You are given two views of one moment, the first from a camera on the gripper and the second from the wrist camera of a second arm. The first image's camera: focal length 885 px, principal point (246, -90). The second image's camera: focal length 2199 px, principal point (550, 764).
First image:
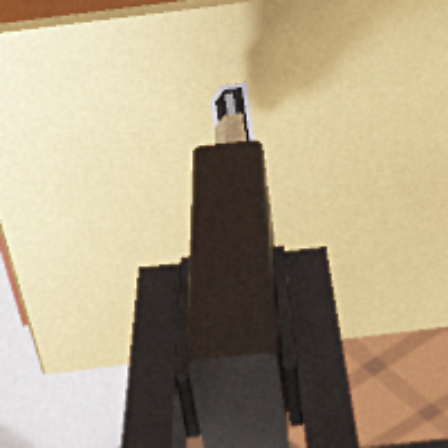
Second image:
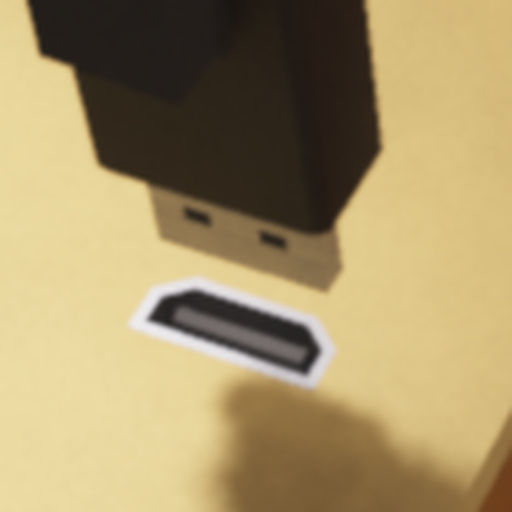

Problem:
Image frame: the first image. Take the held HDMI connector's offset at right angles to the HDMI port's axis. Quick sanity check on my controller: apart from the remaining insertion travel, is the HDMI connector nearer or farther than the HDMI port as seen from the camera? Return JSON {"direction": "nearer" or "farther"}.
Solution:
{"direction": "nearer"}

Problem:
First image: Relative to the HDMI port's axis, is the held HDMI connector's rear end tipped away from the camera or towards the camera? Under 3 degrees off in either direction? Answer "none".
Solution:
none

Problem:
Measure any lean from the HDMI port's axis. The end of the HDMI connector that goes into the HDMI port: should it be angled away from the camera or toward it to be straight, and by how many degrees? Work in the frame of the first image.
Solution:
Away from the camera, 2°

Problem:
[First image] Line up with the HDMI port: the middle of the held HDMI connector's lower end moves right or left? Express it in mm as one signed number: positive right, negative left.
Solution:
0
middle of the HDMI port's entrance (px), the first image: (233, 124)
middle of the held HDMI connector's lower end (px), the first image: (232, 149)
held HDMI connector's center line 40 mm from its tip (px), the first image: (239, 378)
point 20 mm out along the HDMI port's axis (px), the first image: (236, 206)
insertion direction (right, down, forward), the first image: [-0.04, -0.38, 0.92]
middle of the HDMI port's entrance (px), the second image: (238, 327)
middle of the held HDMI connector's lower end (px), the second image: (257, 248)
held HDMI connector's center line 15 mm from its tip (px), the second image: (228, 94)
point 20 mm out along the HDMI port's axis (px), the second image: (207, 142)
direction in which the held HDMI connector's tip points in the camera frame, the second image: [0.02, 0.50, 0.87]
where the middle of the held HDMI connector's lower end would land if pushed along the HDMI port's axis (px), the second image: (270, 339)
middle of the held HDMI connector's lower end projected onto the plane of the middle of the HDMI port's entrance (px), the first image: (231, 110)

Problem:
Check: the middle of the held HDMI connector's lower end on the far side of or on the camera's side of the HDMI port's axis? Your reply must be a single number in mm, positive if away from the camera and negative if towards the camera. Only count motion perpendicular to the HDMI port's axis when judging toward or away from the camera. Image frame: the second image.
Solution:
-2

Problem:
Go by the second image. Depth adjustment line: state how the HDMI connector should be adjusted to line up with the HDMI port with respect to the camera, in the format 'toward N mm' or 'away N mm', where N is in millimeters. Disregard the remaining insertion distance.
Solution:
away 2 mm
